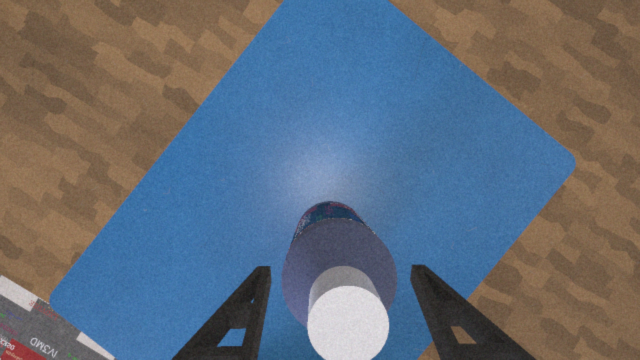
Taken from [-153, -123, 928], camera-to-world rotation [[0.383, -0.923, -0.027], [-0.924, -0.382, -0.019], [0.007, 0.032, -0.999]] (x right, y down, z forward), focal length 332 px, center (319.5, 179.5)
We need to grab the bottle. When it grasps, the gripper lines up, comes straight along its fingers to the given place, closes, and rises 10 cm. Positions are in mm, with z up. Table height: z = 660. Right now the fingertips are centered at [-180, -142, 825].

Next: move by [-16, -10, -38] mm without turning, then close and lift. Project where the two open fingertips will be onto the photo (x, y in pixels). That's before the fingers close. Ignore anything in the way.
[291, 289] and [393, 288]

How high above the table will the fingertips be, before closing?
127 mm

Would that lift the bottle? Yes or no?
Yes

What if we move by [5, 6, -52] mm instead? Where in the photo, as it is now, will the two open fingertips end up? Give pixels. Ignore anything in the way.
[279, 224] and [372, 223]

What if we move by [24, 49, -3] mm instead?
[158, 143] and [297, 143]

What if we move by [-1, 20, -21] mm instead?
[227, 238] and [344, 237]

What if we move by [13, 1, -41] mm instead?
[292, 215] and [393, 215]

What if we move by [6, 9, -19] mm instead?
[261, 234] and [379, 233]

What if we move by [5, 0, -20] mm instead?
[283, 245] and [401, 244]
